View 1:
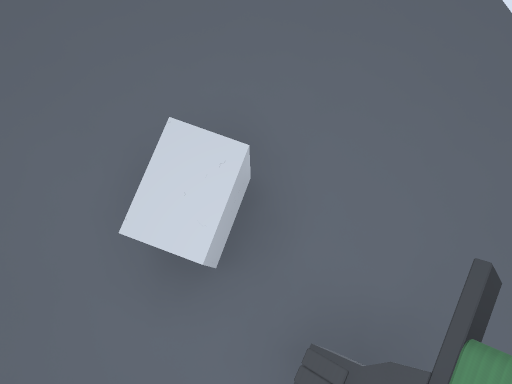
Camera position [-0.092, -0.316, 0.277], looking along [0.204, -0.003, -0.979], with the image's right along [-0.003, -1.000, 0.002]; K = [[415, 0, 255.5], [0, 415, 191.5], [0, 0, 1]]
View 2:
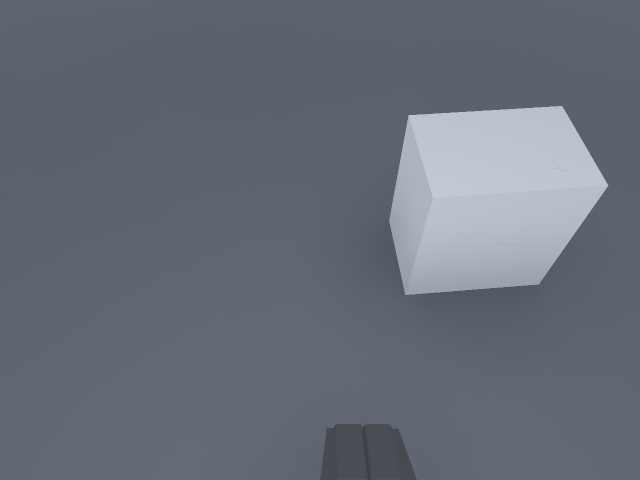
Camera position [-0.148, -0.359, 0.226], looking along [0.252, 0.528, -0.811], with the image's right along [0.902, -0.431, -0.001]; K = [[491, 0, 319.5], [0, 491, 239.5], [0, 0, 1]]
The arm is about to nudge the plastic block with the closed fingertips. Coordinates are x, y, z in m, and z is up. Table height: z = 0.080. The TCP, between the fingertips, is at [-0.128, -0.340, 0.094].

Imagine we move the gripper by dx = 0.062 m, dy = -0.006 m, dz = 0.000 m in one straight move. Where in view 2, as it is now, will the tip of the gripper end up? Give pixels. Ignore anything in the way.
[570, 379]

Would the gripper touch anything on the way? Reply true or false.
false
